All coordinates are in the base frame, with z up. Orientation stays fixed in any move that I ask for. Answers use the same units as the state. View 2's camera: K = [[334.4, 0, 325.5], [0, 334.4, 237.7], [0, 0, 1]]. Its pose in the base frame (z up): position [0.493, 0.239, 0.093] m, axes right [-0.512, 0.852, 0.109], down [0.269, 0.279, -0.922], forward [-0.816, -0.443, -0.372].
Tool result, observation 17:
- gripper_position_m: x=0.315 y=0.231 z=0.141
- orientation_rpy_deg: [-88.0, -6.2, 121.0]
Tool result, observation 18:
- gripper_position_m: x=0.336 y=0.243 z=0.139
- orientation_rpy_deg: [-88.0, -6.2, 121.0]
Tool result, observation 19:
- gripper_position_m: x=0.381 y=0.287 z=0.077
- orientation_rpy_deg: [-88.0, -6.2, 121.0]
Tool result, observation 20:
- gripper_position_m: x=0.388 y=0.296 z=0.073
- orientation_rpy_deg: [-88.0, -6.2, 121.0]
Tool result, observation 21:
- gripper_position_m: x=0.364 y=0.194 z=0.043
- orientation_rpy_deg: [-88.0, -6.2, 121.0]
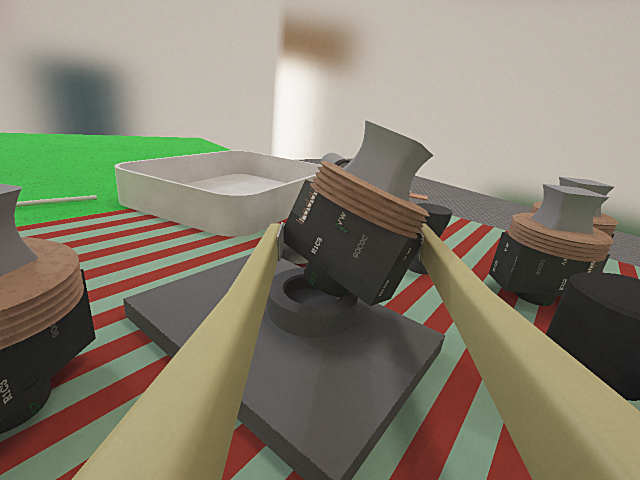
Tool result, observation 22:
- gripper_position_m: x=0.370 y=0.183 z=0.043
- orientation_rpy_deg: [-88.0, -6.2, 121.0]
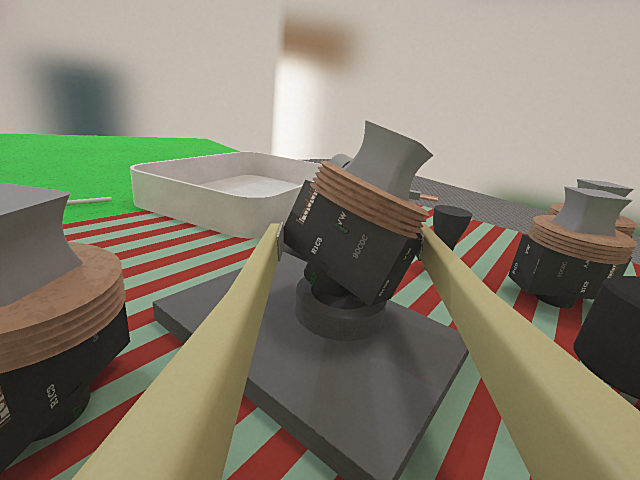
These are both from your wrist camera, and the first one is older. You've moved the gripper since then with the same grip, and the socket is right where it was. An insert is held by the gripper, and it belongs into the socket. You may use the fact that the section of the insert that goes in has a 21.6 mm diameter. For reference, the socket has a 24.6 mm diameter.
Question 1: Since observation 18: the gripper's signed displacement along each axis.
x=0.034 y=-0.060 z=-0.096

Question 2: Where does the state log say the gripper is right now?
x=0.370 y=0.183 z=0.043
